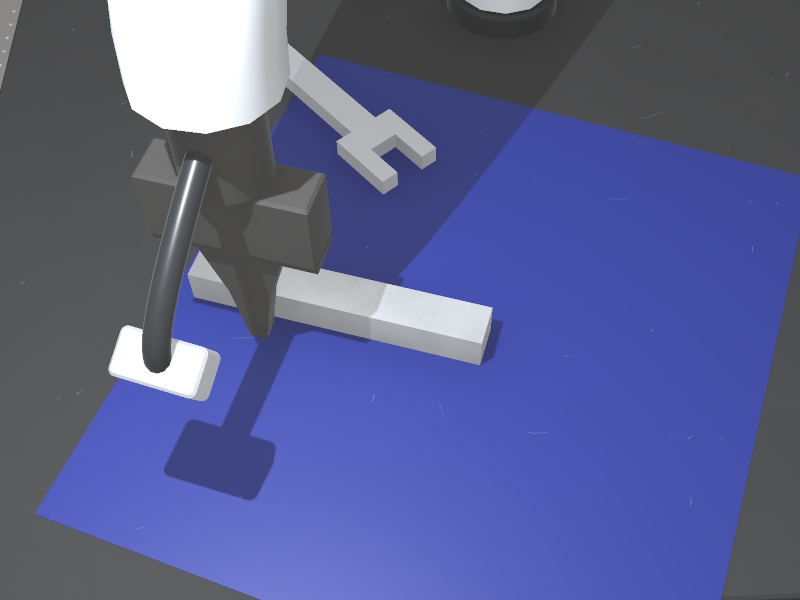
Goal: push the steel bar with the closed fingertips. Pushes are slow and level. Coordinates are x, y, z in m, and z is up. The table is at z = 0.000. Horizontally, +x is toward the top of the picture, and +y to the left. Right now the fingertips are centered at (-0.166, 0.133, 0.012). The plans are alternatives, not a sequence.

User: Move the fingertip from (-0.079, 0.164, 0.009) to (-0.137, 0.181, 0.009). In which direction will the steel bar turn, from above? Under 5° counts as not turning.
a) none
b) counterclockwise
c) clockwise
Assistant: b

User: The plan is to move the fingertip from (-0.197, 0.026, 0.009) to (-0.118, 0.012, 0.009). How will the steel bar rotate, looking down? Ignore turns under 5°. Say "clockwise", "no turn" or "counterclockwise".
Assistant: counterclockwise

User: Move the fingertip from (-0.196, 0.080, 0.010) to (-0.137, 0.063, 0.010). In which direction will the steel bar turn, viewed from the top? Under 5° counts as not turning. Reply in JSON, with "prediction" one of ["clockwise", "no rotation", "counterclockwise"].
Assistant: {"prediction": "counterclockwise"}

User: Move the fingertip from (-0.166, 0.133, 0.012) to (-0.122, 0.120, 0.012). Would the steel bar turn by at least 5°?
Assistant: Yes.

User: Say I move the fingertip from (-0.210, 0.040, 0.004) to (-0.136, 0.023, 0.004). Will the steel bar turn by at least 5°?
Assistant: Yes

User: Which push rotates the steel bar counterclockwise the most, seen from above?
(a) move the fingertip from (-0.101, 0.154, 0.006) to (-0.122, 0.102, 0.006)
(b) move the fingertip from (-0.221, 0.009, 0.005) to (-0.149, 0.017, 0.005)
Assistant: (b)
